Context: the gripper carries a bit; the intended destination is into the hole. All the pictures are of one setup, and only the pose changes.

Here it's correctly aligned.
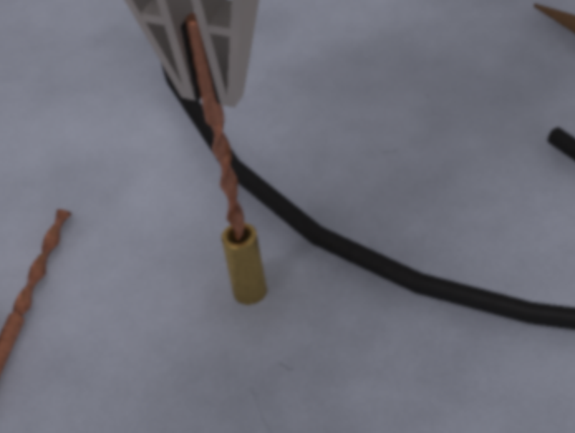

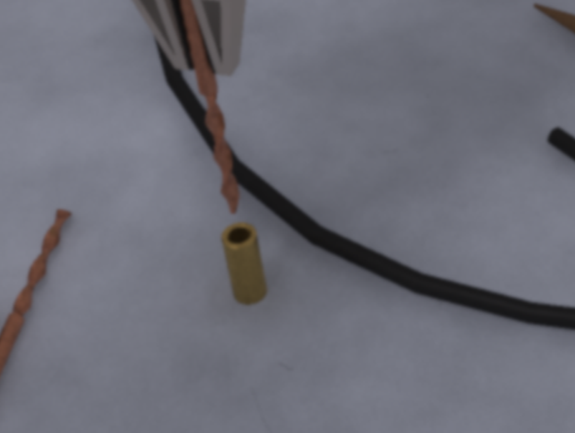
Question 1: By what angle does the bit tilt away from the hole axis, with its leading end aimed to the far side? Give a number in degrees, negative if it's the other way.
0
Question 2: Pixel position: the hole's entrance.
[238, 234]

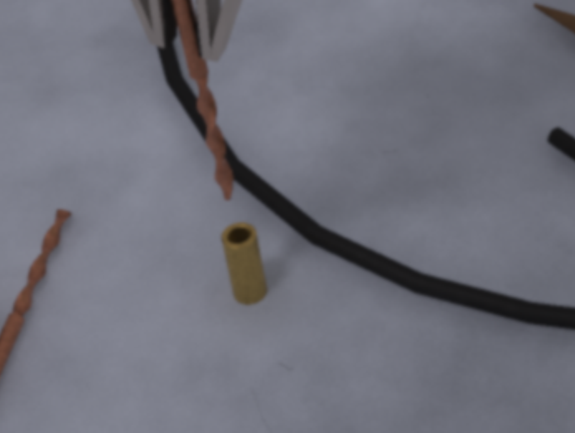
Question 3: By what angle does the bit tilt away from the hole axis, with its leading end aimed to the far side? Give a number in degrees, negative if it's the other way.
-1
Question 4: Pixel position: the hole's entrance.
[238, 234]

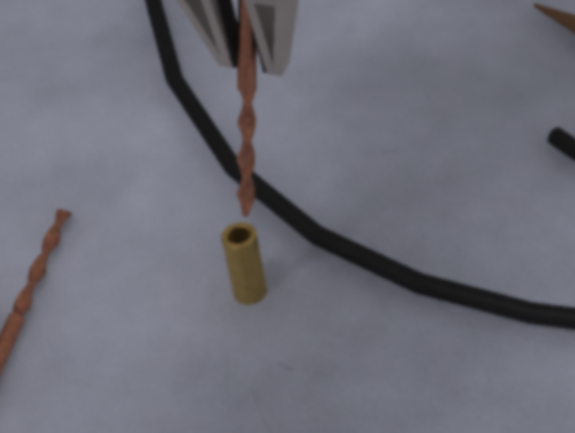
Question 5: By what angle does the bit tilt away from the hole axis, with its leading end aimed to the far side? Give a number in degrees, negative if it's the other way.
-1
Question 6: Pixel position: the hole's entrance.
[238, 234]

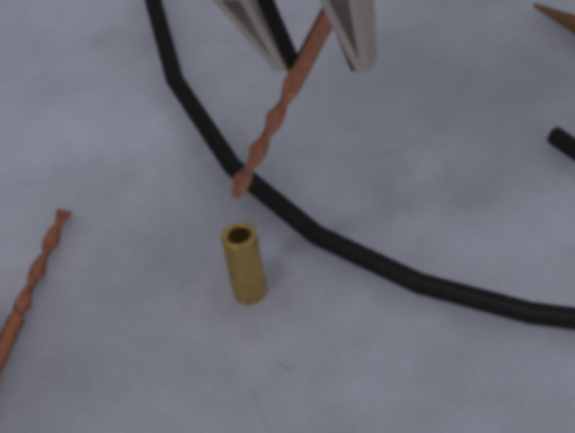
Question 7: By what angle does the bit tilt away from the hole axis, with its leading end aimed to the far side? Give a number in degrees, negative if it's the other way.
8
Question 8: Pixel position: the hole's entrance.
[238, 234]

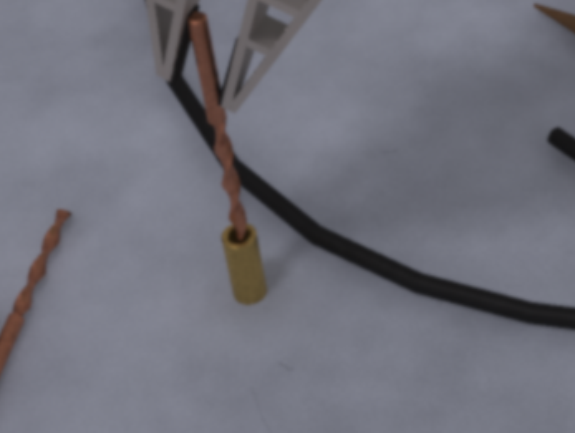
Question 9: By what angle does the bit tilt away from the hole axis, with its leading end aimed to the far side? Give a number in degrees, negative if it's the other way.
0
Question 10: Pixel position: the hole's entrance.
[238, 234]

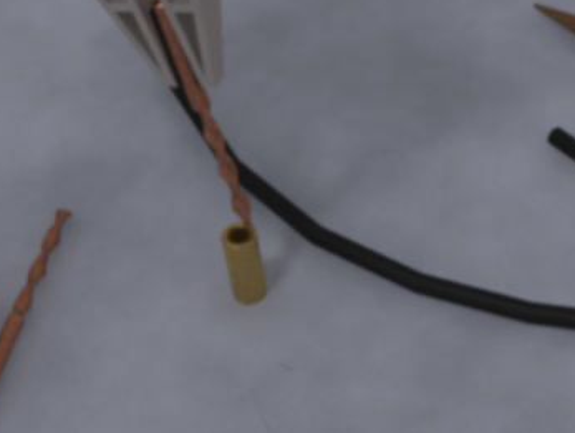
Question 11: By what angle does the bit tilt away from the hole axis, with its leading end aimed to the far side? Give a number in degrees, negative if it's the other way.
-6
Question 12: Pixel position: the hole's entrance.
[238, 234]

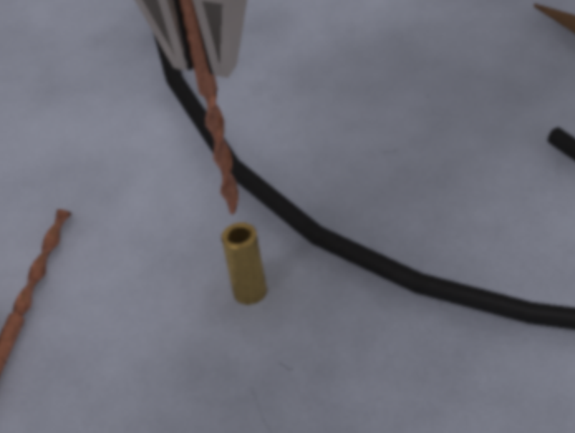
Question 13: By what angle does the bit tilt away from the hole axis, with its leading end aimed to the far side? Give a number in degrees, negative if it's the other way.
0
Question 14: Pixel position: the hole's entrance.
[238, 234]
